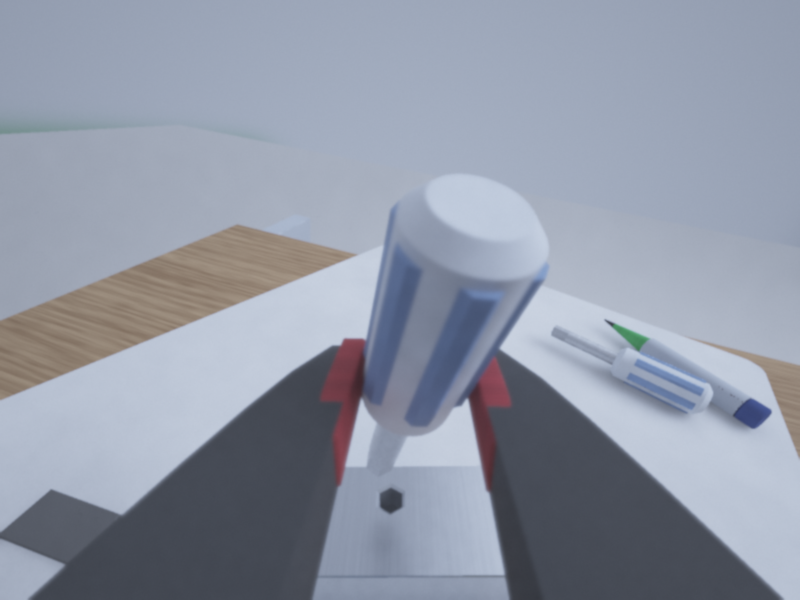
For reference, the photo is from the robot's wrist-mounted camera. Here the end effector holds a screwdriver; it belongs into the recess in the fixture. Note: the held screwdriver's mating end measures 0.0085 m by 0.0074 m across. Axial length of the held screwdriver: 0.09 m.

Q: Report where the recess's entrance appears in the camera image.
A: (390, 498)
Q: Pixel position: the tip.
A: (379, 462)
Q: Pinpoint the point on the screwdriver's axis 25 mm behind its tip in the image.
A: (392, 427)
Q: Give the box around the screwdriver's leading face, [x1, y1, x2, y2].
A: [367, 450, 390, 474]
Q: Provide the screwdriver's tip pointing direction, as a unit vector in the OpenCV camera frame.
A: [-0.18, 0.66, 0.73]
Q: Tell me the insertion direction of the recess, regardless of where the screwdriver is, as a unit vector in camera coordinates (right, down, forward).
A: [0.02, 0.87, 0.50]
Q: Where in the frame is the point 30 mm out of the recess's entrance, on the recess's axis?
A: (387, 435)
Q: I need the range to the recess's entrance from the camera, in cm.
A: 13.7 cm
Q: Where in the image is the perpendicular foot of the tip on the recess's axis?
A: (388, 459)
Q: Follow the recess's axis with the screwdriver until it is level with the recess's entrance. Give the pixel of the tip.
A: (381, 501)
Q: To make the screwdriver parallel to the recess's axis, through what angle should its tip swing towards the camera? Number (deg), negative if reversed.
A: 19
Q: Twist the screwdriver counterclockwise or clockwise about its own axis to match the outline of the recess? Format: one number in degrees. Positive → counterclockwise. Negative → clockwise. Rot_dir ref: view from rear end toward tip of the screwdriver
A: 3
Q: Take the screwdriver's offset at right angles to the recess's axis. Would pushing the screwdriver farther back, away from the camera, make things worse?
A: No
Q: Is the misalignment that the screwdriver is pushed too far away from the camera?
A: No
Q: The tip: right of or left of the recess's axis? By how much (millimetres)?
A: 2.9 mm left
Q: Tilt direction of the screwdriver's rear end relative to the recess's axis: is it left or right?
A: Right
